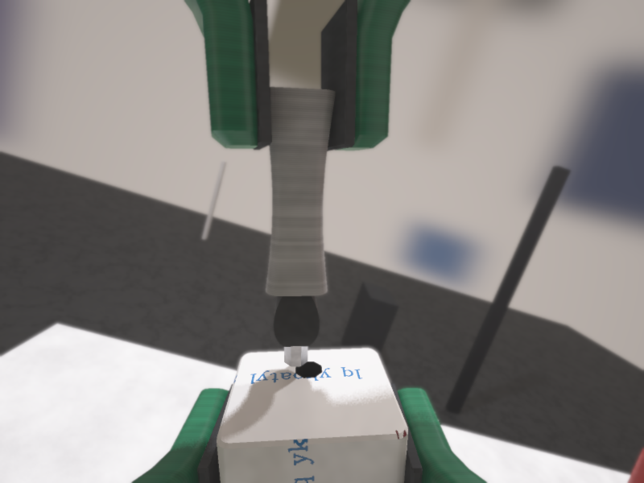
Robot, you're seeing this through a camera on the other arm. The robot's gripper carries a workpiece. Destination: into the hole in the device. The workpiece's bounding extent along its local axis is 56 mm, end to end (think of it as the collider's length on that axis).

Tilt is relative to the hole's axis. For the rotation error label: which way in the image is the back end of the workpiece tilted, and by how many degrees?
Right, 2°

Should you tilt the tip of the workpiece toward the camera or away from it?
toward

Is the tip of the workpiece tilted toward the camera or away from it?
away

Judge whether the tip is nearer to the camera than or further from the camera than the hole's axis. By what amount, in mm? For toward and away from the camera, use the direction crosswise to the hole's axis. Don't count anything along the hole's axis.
nearer, 0.1 mm
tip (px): (295, 359)
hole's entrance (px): (308, 369)
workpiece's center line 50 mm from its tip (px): (298, 127)
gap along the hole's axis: 2.8 mm
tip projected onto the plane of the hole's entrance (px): (296, 370)
